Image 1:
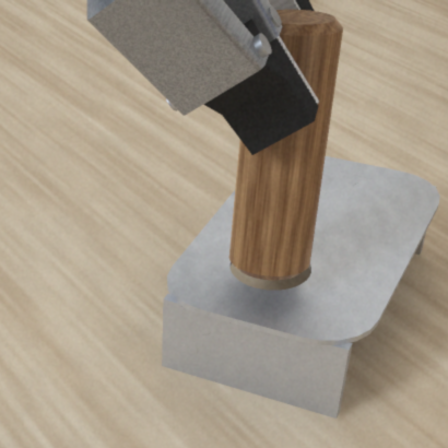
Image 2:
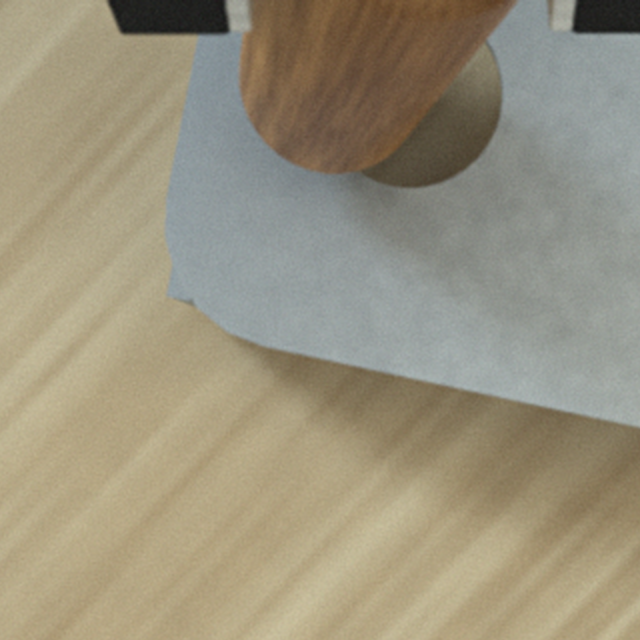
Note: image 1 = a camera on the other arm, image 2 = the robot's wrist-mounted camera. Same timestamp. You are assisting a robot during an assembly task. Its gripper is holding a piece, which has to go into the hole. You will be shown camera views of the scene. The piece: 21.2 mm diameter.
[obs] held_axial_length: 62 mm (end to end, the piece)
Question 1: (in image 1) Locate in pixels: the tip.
[268, 266]
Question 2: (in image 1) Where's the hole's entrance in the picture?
[270, 267]
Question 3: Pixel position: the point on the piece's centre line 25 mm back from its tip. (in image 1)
[279, 174]
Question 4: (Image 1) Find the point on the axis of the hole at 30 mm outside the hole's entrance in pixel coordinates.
[281, 167]
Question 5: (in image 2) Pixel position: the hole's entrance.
[410, 94]
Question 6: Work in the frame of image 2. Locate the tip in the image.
[330, 83]
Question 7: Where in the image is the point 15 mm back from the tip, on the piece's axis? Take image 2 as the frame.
[345, 47]
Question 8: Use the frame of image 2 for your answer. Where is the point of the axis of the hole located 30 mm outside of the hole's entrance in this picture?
[413, 19]
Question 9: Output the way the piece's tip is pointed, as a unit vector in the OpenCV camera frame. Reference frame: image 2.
[-0.15, -0.07, 0.99]
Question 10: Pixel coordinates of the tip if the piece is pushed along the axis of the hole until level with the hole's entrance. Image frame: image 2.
[333, 96]
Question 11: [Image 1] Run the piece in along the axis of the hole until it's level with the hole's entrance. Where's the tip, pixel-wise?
[266, 286]
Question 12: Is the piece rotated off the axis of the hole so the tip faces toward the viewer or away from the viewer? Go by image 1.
toward
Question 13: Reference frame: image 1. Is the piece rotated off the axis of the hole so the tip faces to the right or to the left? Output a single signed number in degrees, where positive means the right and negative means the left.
-1
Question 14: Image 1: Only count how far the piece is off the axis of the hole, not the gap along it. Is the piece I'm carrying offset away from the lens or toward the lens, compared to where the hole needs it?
It's offset toward the lens.
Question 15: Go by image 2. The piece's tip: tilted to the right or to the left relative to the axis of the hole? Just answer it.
left
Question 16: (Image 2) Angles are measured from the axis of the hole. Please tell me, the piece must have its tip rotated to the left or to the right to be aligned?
To the right.
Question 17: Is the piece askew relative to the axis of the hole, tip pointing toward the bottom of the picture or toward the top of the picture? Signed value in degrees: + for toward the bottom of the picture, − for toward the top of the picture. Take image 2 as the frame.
0
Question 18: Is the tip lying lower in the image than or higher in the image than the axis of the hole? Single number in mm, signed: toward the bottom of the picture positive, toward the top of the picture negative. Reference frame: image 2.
+0.3
